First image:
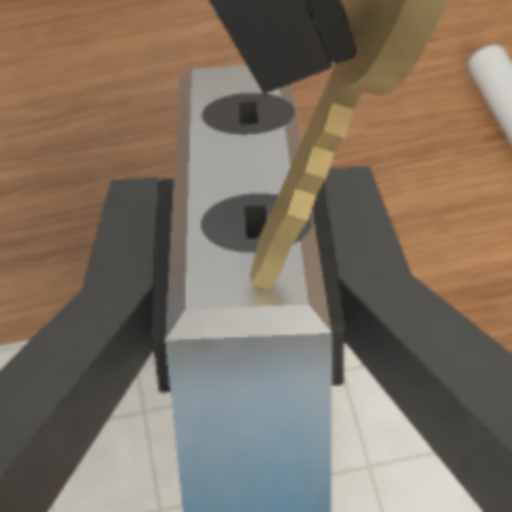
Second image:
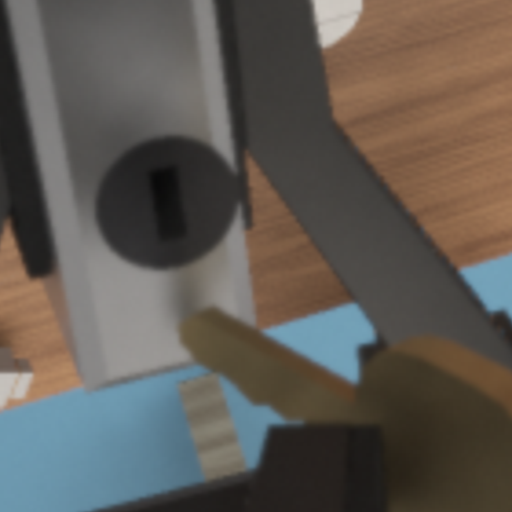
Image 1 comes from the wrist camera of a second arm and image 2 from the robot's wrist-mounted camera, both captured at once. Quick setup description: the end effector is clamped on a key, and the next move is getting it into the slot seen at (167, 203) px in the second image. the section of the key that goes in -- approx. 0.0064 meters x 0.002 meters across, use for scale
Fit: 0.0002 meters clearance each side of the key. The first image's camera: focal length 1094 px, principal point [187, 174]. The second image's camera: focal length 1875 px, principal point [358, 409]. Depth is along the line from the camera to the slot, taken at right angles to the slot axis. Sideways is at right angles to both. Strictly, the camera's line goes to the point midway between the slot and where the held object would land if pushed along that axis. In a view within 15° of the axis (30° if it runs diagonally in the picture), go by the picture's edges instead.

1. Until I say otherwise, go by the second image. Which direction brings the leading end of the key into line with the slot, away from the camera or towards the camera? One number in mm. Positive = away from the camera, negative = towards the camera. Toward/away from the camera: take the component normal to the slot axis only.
-12
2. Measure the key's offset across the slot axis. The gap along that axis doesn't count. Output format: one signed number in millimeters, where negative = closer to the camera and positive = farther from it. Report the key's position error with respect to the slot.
12
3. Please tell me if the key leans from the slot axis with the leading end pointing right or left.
Left
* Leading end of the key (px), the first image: [259, 281]
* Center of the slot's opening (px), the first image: [256, 222]
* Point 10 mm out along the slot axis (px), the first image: [252, 142]
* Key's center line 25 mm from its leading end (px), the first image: [356, 64]
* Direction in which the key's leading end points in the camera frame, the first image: [-0.32, 0.83, 0.46]
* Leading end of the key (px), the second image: [187, 329]
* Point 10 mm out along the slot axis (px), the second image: [197, 257]
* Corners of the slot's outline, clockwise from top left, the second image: [147, 171], [176, 164], [187, 235], [159, 242]
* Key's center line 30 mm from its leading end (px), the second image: [419, 462]
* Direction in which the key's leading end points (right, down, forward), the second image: [-0.65, -0.37, 0.66]
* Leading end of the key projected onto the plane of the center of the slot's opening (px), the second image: [186, 326]
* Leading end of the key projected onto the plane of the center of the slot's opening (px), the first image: [259, 285]
